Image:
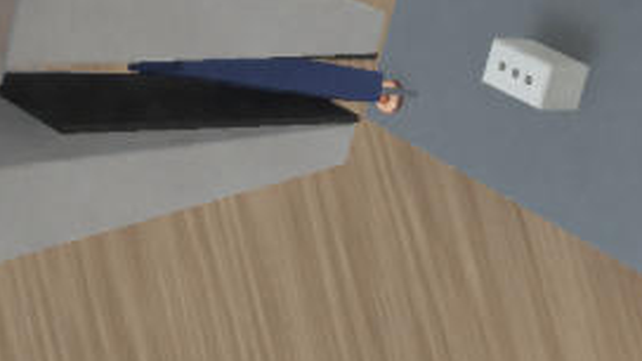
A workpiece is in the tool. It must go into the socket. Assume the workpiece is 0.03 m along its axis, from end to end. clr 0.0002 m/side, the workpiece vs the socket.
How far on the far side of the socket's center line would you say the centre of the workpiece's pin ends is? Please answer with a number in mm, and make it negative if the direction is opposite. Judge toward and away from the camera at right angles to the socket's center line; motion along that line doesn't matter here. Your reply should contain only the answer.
+1.1
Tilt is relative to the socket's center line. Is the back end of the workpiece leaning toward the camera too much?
Yes
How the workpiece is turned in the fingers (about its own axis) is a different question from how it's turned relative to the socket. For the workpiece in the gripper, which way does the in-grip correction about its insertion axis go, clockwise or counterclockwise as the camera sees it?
clockwise
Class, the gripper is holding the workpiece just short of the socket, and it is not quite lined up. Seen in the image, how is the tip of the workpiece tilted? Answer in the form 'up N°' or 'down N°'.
down 7°
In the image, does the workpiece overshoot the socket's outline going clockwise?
No.
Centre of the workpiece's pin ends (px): (400,93)
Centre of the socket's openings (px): (514,72)
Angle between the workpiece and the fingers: 8 deg
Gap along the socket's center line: 16.8 mm
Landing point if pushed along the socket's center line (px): (507,95)
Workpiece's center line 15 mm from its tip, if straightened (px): (283,91)
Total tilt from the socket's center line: 7 deg
